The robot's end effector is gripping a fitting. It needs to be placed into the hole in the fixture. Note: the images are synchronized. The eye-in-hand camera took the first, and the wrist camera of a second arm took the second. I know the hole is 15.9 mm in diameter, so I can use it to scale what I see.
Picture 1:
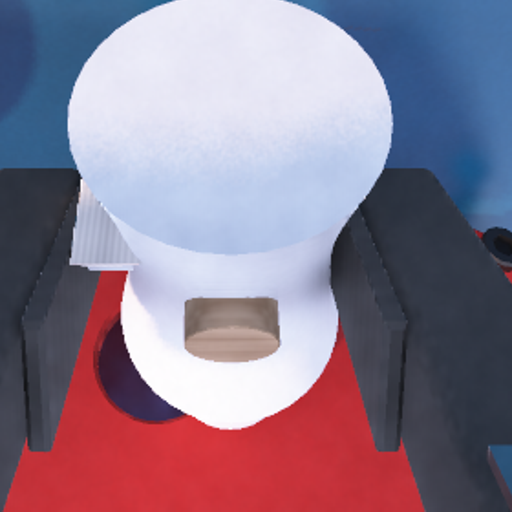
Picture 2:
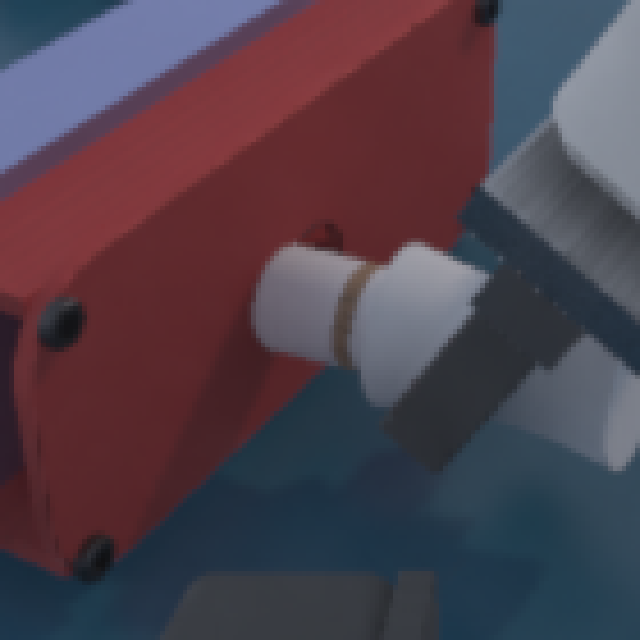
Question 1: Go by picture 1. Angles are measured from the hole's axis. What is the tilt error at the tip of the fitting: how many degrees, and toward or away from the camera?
3.6° away from the camera
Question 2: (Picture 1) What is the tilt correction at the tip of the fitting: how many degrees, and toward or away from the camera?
3.6° toward the camera
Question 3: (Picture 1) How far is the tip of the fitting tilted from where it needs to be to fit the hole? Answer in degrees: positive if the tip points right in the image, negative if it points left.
+4.4°
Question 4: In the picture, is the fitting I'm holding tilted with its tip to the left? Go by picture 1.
No
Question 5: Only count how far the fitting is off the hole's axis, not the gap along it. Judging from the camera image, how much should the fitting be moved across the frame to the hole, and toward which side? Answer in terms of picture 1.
9.3 mm toward the left
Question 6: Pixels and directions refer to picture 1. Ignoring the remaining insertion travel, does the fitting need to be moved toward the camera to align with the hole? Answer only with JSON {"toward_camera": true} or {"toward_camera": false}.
{"toward_camera": false}
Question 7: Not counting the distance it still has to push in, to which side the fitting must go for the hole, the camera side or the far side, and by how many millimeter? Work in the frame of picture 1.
To the far side, 0.6 mm.
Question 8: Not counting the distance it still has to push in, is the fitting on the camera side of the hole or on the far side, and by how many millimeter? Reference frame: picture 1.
On the camera side, 0.6 mm.
